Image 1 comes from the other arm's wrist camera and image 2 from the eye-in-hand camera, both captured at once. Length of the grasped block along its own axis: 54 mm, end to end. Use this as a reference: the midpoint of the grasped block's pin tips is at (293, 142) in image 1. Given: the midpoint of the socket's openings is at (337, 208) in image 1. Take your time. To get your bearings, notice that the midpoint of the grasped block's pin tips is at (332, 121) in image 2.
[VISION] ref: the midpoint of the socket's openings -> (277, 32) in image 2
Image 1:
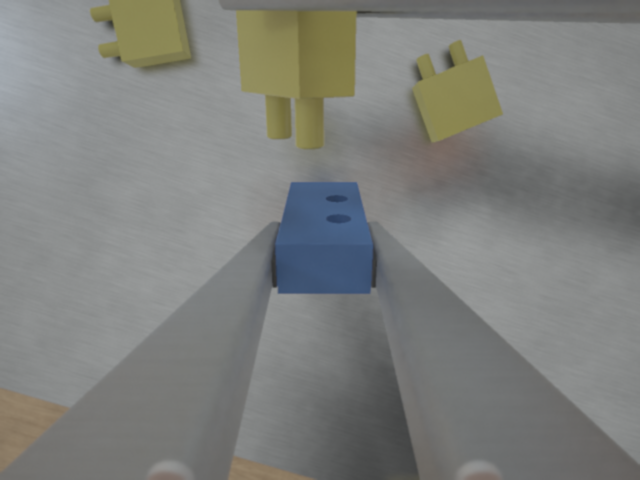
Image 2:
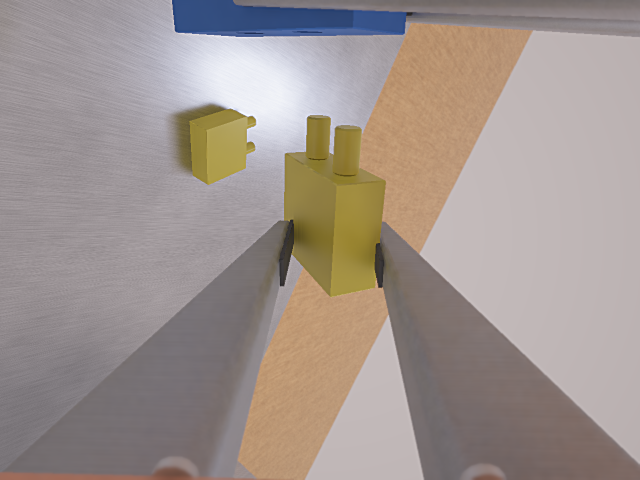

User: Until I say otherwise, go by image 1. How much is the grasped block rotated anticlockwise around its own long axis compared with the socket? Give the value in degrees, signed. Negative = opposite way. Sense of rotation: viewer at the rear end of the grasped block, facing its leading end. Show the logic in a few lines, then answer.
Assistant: Across its leading end, its midline runs from (282, 143) to (305, 141)
Matched to the socket, that would run from (280, 142) to (306, 142)
So it's rolled about 30° anticlockwise
So: 30
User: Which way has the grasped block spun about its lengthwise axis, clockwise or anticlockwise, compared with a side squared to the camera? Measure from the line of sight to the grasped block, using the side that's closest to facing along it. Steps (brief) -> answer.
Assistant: Across its leading end, its midline runs from (282, 143) to (305, 141)
Square to the camera, that would run from (280, 142) to (306, 142)
So it's rolled about 26° anticlockwise
So: anticlockwise
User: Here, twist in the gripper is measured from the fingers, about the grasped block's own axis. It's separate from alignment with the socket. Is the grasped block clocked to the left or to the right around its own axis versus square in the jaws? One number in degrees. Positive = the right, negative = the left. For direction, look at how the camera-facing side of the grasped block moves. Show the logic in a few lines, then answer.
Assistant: Across its leading end, its midline runs from (282, 143) to (305, 141)
Square in the fingers, that would run from (285, 144) to (301, 140)
So it's rolled about 27° to the left
So: -27
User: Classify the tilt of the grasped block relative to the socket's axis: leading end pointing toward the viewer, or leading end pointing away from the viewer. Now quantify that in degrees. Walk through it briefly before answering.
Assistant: If it were straight, the grasped block would be seen about 79° from end-on
It's seen about 81° from end-on
Its rear end leans 81 - 79 = 2° away from the viewer, so its leading end points toward the viewer
So: 2° toward
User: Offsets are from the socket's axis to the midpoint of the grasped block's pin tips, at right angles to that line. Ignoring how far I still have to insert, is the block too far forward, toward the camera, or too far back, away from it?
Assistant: It's too far forward.
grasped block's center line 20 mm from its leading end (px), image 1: (291, 76)
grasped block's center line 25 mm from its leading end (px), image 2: (329, 192)
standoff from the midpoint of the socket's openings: 26.4 mm
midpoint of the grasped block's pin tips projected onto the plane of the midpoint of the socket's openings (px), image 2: (335, 34)
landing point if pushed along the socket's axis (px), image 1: (295, 218)
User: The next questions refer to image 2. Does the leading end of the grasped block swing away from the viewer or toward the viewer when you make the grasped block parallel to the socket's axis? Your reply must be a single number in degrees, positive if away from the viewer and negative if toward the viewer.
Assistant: 1
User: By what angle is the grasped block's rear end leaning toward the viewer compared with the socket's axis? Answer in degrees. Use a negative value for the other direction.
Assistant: -1
